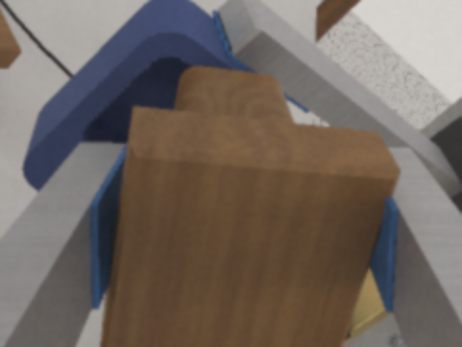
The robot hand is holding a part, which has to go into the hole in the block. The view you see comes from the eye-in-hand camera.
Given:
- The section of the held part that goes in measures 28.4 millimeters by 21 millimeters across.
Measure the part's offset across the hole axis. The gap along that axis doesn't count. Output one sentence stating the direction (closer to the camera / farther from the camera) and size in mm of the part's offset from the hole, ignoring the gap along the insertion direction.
The part is 1.2 mm closer to the camera.

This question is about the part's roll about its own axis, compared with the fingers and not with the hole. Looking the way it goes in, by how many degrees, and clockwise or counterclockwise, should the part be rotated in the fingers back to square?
It should be rotated 10° counterclockwise back to square.

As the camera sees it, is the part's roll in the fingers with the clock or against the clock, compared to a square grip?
with the clock

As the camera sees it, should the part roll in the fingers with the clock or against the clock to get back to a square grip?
against the clock

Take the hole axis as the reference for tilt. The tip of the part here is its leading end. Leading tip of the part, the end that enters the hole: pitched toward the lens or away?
Away

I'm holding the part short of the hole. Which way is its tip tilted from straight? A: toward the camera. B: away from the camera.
B

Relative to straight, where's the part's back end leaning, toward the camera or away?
It's leaning toward the camera.

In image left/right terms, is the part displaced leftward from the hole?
No

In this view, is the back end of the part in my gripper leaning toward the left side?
No

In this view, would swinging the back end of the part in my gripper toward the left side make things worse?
No

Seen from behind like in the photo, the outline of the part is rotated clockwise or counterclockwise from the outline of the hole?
counterclockwise

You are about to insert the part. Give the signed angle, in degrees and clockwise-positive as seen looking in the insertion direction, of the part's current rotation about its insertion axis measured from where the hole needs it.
-33°

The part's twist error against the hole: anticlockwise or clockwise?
The twist error is anticlockwise.
